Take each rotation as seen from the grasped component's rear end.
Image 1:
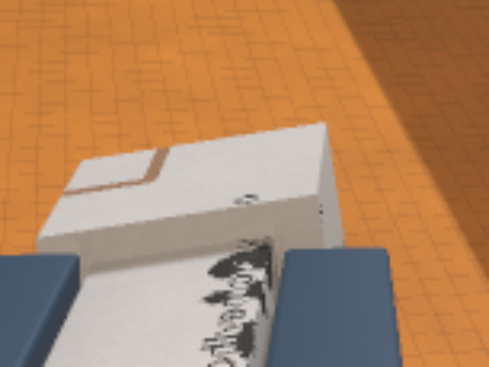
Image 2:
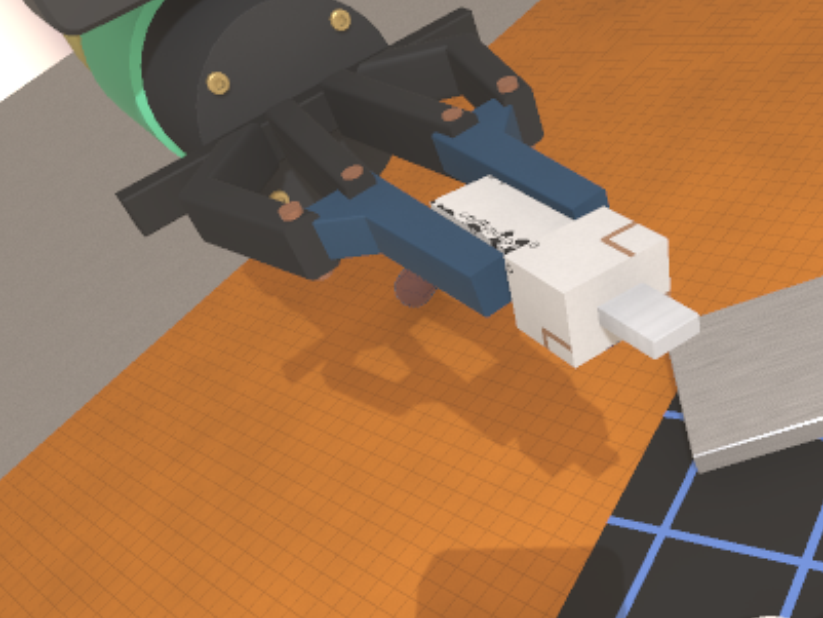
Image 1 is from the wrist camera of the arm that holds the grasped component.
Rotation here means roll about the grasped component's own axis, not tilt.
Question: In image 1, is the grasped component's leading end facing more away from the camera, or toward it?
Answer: Away
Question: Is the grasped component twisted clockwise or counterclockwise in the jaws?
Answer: Counterclockwise
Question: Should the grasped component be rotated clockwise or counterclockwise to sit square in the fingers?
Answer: Clockwise
